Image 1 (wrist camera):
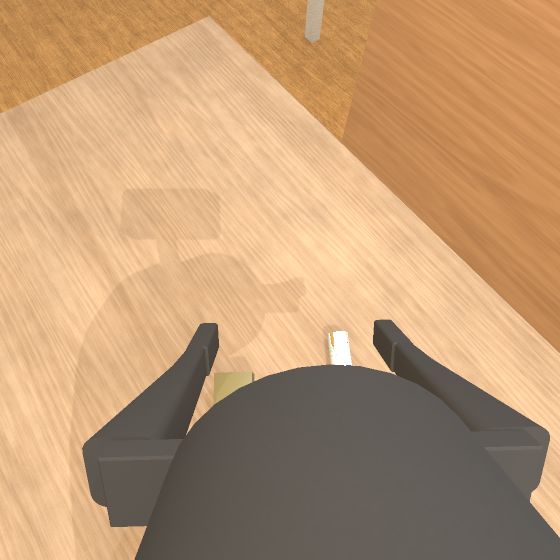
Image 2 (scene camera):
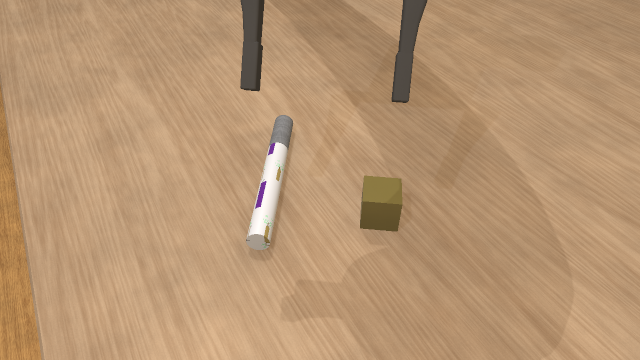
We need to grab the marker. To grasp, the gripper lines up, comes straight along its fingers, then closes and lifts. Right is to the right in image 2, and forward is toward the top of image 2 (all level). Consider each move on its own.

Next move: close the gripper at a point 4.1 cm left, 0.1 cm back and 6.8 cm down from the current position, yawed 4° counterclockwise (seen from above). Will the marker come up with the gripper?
No.

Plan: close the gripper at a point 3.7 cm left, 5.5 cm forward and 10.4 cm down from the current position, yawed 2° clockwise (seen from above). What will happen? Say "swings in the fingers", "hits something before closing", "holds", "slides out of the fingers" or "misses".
holds

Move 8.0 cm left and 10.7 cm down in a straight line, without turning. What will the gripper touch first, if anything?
The marker

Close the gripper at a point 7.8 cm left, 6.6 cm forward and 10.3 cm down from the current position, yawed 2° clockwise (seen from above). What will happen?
A finger hits the marker on the way in.

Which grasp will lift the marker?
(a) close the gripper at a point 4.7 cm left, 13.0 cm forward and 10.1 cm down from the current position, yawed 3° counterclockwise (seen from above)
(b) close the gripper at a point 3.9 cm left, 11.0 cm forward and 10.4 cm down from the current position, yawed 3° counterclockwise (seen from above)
(b)

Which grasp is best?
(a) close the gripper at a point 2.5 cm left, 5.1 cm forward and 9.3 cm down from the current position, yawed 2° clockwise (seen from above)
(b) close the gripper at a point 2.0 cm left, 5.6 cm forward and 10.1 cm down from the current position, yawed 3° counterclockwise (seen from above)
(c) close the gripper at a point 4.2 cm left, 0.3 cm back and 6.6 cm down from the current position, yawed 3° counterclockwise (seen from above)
(b)

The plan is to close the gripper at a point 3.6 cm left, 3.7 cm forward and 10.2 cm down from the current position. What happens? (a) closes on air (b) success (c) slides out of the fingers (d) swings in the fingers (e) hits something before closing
b

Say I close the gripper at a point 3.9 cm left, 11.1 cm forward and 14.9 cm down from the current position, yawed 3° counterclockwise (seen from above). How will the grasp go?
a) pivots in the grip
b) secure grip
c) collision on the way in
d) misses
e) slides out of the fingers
c
